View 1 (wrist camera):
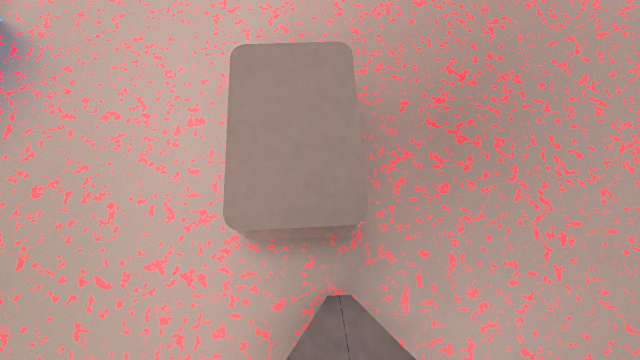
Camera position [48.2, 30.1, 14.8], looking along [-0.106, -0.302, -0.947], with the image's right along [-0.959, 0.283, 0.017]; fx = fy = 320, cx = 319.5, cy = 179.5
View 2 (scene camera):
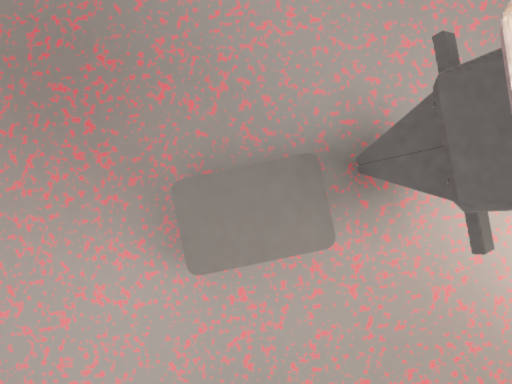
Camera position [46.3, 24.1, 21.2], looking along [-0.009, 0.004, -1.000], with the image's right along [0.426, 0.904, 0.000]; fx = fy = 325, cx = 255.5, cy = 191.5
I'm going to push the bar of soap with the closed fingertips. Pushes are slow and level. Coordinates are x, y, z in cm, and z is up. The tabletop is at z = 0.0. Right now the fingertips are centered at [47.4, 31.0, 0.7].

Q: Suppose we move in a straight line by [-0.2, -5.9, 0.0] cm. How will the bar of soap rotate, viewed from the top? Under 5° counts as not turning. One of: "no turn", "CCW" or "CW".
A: no turn

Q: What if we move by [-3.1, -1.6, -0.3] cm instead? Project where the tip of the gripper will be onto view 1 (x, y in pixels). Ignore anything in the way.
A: [394, 246]
